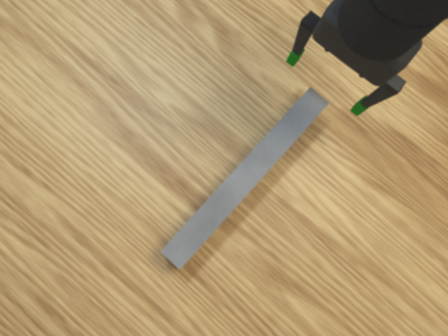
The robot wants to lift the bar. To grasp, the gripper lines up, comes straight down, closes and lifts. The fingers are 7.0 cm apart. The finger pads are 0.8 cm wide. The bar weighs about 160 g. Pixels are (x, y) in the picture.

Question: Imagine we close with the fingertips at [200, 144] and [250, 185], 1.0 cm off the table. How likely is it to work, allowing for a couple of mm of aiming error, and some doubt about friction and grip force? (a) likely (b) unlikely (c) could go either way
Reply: b
